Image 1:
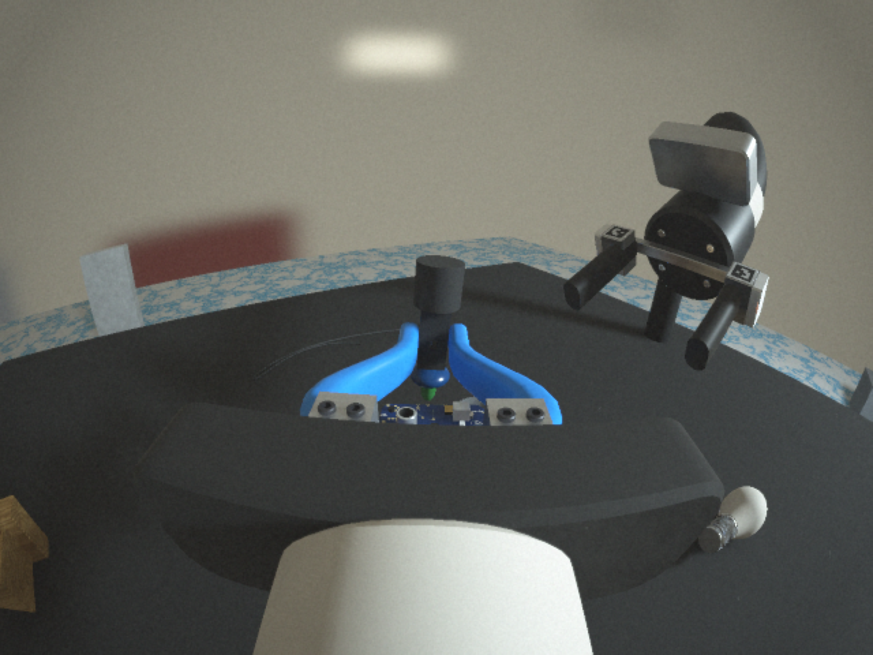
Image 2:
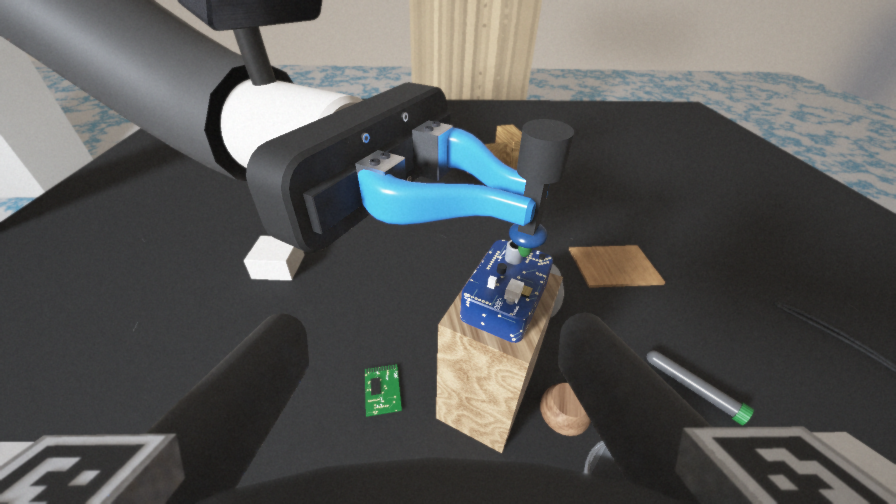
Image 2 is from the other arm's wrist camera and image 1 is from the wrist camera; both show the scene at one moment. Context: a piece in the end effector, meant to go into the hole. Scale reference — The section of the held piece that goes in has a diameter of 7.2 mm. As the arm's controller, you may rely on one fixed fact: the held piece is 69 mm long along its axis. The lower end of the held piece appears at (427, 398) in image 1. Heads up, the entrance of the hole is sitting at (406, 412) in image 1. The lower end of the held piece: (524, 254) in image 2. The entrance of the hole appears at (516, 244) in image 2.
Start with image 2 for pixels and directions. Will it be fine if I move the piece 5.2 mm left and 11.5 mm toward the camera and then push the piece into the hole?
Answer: No. That move goes the wrong way. Tilt the piece's top 3° away from the camera, pivoting on its tip. Shift the piece 5.2 mm left and 11.5 mm away from the camera. Then push it straight in.
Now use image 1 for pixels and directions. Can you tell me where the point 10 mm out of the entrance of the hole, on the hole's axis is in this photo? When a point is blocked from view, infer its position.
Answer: (406, 396)
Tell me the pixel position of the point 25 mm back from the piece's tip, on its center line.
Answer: (431, 354)
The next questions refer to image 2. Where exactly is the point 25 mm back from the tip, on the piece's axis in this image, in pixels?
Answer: (531, 217)
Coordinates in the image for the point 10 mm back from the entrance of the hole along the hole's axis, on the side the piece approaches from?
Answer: (518, 230)
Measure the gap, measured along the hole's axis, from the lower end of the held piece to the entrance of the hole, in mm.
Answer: 3.6
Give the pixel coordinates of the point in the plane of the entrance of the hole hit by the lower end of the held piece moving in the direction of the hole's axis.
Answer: (523, 259)
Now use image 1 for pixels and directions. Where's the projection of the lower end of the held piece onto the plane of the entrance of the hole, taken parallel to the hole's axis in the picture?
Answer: (427, 403)
